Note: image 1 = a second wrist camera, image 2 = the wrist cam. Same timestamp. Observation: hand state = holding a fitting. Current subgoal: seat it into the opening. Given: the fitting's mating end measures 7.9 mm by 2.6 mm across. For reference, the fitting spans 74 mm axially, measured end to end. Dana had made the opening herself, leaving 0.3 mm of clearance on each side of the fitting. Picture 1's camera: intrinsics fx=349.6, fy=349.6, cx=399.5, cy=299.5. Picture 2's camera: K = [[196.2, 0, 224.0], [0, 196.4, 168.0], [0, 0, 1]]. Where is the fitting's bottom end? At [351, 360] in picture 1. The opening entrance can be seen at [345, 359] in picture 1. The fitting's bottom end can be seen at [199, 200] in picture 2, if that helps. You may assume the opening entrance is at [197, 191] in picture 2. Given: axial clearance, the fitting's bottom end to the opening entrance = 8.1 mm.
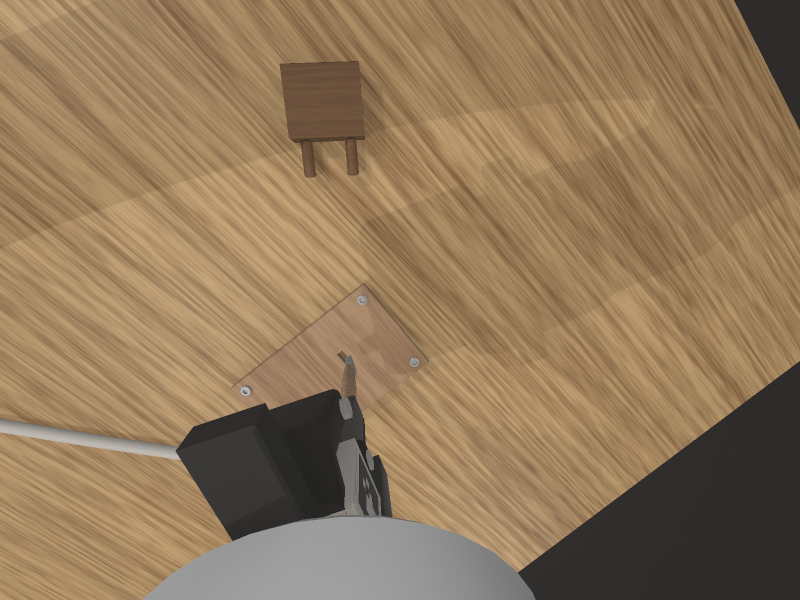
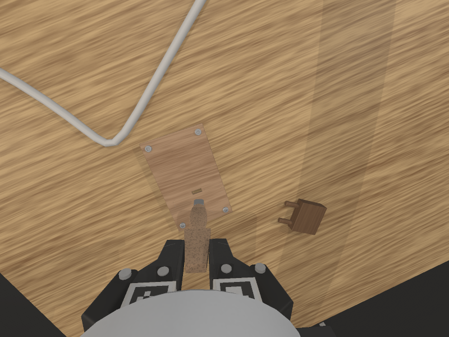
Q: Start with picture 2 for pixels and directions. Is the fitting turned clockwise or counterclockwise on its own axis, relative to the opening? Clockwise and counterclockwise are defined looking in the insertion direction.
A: clockwise

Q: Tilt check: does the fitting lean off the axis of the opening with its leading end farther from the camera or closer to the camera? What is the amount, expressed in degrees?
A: closer, 1°

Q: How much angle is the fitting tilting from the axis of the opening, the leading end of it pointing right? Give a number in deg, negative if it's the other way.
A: 3

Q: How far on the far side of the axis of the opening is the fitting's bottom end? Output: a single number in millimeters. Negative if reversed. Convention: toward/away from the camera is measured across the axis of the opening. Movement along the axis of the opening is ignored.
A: 4.2

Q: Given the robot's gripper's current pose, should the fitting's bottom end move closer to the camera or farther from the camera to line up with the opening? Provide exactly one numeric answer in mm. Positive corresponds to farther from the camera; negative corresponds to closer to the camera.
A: -4.2
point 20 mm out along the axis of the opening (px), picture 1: [341, 377]
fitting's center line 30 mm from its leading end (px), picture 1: [349, 395]
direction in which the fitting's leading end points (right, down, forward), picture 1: [-0.10, -0.29, 0.95]
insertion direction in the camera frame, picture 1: [-0.07, -0.25, 0.97]
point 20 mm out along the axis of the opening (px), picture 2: [197, 201]
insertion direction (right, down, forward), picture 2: [-0.15, -0.27, 0.95]
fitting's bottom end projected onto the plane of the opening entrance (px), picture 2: [198, 196]
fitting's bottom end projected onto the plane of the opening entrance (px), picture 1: [352, 353]

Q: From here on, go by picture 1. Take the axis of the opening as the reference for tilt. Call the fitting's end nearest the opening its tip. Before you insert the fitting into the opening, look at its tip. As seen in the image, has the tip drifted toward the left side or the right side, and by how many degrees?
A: The left side, 2 degrees

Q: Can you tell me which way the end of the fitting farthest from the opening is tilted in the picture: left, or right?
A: Right
